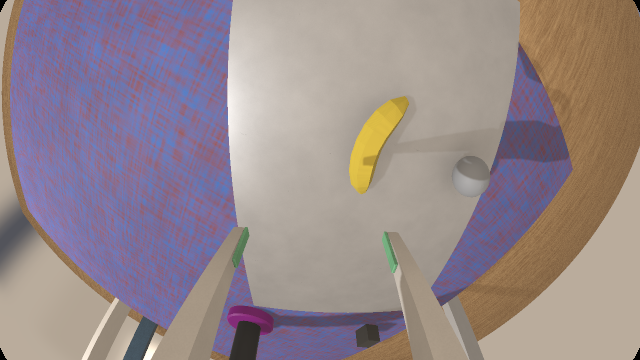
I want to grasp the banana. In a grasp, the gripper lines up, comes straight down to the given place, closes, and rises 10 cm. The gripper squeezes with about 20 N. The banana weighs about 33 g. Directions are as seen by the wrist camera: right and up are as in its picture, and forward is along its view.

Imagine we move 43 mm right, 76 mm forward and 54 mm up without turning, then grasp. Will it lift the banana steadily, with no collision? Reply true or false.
true

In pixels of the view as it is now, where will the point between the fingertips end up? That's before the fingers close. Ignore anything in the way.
(363, 156)

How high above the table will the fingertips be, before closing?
8 mm

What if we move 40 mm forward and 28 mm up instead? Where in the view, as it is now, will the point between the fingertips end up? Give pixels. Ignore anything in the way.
(316, 185)

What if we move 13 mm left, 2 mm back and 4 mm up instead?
(292, 228)

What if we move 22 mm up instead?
(315, 197)

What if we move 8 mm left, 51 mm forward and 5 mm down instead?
(306, 226)

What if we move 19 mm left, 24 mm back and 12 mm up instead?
(275, 223)

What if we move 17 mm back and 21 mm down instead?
(315, 280)

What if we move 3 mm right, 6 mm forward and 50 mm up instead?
(321, 151)
